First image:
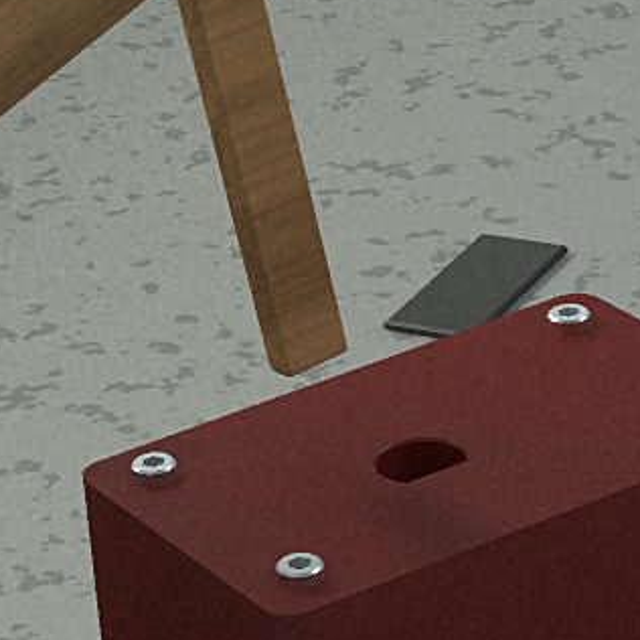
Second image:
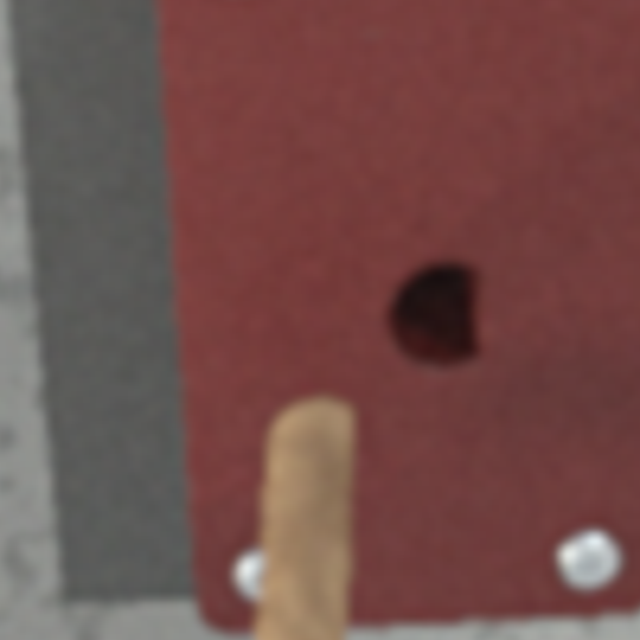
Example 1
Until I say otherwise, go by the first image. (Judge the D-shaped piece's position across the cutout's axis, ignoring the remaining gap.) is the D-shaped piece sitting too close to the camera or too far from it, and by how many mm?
too far from the camera, 5.1 mm

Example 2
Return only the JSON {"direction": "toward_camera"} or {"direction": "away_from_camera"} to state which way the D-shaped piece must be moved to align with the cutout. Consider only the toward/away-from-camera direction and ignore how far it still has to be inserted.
{"direction": "toward_camera"}

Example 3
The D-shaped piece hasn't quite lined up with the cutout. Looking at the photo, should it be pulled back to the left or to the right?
It should be pulled back to the right.

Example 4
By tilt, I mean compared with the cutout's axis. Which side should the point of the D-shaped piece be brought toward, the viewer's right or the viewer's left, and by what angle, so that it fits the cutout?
The viewer's left, 8.2°

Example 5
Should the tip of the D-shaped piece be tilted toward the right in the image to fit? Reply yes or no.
no

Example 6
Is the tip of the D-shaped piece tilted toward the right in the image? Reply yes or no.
yes
